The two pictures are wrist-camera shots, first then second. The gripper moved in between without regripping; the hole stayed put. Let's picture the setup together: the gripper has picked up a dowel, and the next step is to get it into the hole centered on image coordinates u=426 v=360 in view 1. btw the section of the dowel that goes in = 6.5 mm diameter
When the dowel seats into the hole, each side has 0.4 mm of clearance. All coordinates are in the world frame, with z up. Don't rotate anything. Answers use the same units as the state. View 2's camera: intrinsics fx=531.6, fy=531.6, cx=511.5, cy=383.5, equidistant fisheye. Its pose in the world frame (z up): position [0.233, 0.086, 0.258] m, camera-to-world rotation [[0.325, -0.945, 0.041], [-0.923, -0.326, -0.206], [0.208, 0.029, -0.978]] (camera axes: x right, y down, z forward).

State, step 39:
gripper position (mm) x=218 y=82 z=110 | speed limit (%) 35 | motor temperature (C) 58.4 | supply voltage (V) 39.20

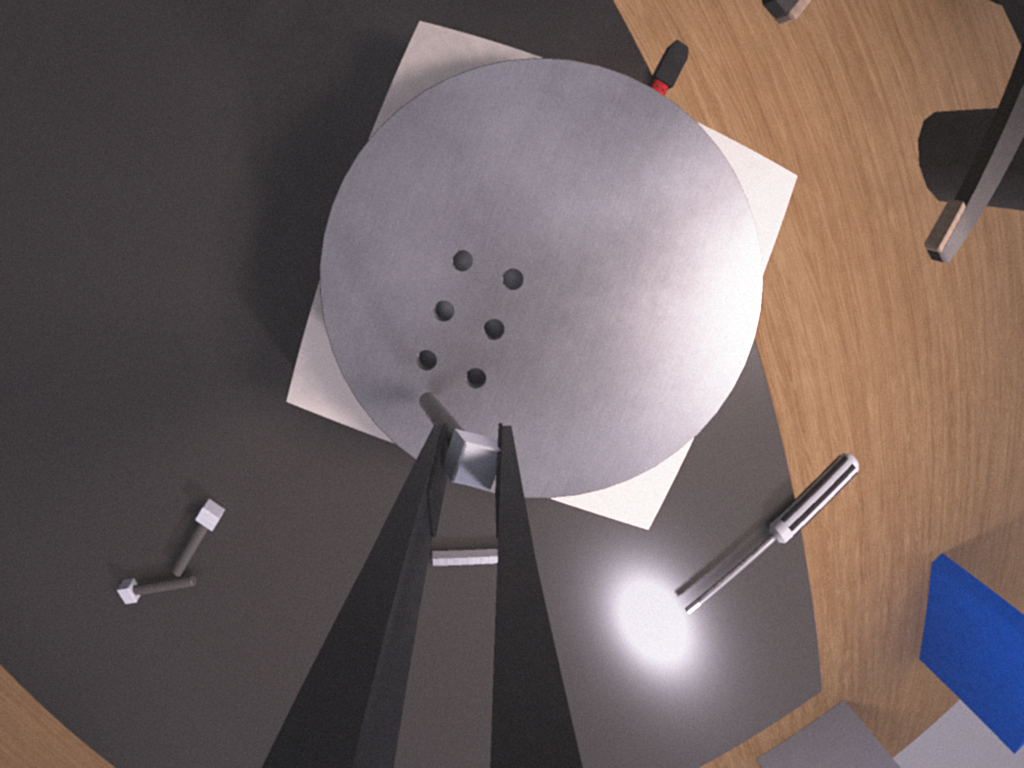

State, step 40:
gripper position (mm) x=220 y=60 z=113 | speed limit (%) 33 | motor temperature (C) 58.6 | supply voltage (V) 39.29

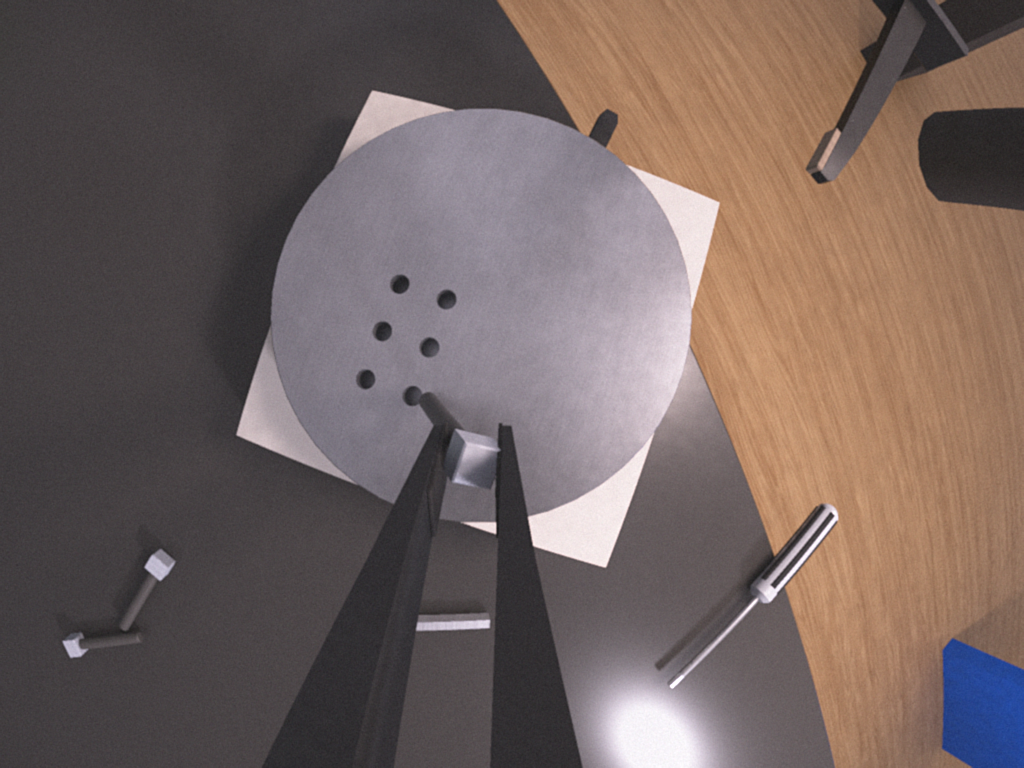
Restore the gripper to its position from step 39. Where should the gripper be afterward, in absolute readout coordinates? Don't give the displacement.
x=218 y=82 z=110

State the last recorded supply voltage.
39.29 V

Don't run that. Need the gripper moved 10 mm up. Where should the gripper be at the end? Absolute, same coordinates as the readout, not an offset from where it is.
x=220 y=60 z=123
